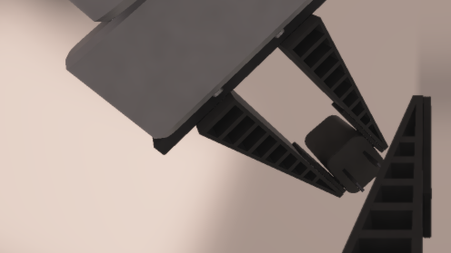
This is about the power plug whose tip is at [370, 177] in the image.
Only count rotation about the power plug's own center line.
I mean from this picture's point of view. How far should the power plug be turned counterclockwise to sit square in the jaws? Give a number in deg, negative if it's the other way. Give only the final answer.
+6

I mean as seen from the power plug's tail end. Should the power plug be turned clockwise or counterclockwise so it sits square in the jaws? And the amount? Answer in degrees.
6 degrees clockwise

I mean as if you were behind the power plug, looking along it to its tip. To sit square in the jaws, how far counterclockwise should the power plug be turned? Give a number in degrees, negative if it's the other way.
-6

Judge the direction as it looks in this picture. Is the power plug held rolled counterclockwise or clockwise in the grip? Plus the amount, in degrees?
6 degrees clockwise
